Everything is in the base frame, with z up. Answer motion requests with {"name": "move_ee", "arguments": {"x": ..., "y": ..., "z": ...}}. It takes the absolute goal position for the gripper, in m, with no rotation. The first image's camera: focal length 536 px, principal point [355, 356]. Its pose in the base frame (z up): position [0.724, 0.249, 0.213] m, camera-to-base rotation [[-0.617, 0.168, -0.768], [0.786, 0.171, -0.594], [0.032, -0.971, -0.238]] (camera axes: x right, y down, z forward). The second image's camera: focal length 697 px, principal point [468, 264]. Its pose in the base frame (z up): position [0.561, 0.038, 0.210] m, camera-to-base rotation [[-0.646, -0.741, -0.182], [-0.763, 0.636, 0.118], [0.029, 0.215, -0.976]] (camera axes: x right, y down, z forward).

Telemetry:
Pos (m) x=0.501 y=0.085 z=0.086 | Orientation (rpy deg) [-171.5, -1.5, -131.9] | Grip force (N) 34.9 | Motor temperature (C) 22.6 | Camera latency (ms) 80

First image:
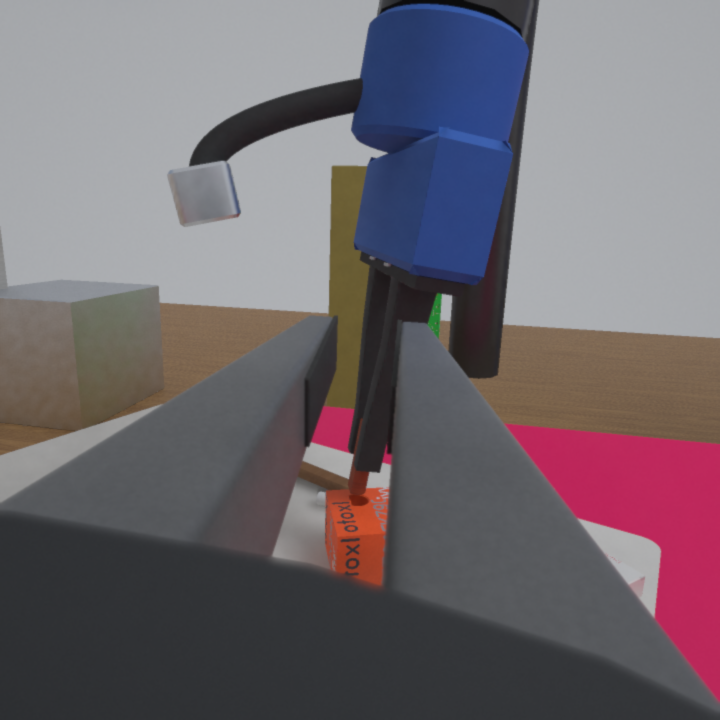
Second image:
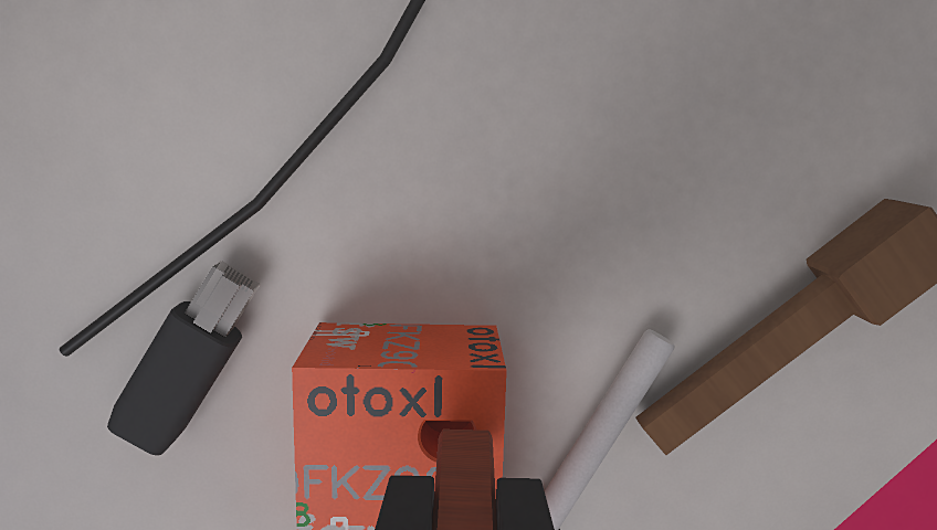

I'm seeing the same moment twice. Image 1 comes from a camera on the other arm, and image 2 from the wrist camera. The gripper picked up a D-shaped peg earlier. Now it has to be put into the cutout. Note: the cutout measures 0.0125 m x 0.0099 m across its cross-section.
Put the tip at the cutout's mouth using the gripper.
{"name": "move_ee", "arguments": {"x": 0.503, "y": 0.088, "z": 0.082}}
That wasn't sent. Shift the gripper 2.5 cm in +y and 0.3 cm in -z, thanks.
{"name": "move_ee", "arguments": {"x": 0.501, "y": 0.110, "z": 0.083}}
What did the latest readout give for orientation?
[-171.5, -1.5, -131.9]
